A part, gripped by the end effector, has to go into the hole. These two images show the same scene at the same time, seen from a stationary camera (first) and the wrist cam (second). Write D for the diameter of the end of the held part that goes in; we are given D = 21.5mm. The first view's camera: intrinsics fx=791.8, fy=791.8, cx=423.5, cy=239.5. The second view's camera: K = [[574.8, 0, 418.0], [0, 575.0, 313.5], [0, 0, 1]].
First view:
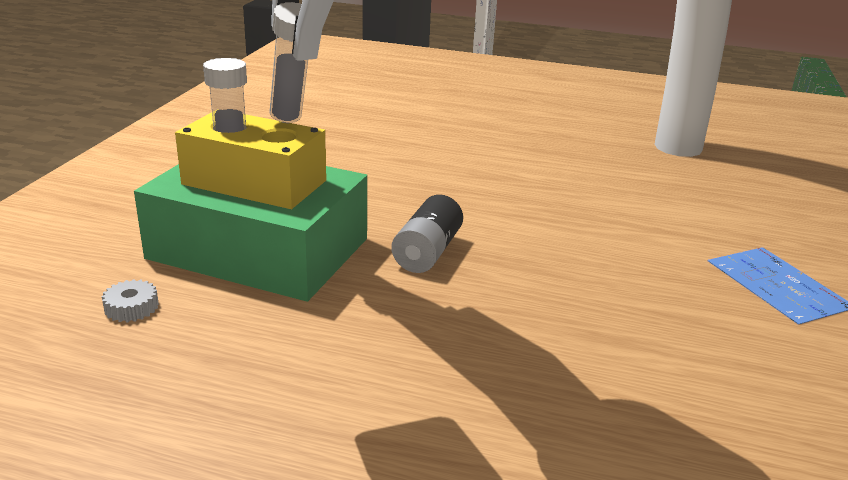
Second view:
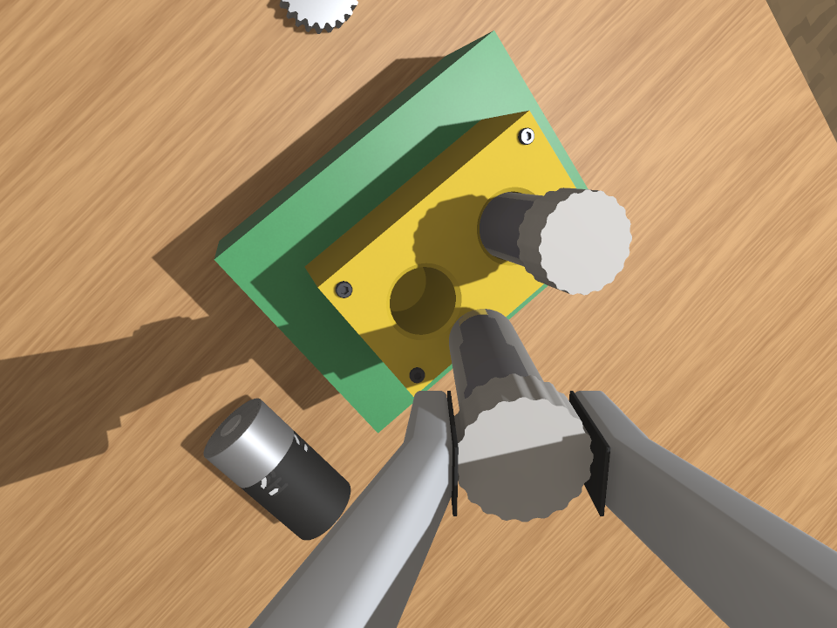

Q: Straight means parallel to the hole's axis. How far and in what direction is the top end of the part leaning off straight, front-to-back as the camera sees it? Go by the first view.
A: 15° toward the camera
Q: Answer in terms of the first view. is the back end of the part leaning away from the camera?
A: no
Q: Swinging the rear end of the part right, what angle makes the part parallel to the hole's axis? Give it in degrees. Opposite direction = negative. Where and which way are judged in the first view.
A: -7
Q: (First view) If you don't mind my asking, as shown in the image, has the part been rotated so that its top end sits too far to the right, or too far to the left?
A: Its top end sits 7° too far to the right.
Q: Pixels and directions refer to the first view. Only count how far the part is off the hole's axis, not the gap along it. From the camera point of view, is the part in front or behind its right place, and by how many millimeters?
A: Behind, 20.6 mm
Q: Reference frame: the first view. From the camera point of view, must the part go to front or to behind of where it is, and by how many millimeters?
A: To front, 20.6 mm
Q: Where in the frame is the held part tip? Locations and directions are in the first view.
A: (285, 114)
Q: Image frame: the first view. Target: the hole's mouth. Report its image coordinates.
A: (278, 135)
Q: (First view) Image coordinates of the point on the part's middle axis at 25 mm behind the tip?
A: (288, 83)
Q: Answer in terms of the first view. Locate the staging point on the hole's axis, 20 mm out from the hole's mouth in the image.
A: (277, 106)
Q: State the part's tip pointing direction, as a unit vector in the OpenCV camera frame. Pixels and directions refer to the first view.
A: [-0.20, 0.71, 0.68]
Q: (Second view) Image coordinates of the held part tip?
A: (482, 340)
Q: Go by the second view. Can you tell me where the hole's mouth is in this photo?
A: (424, 302)
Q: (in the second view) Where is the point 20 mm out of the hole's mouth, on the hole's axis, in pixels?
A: (445, 317)
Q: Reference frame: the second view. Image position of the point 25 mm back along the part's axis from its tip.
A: (491, 368)
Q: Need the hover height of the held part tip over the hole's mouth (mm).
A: 6.6
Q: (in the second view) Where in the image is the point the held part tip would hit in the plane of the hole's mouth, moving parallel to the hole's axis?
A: (474, 334)
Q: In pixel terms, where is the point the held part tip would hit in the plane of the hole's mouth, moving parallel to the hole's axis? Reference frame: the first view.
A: (285, 123)
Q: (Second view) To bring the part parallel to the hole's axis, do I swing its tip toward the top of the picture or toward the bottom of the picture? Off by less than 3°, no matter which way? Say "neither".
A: neither
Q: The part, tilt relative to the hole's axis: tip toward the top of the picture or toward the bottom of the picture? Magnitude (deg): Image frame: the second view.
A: 1° up
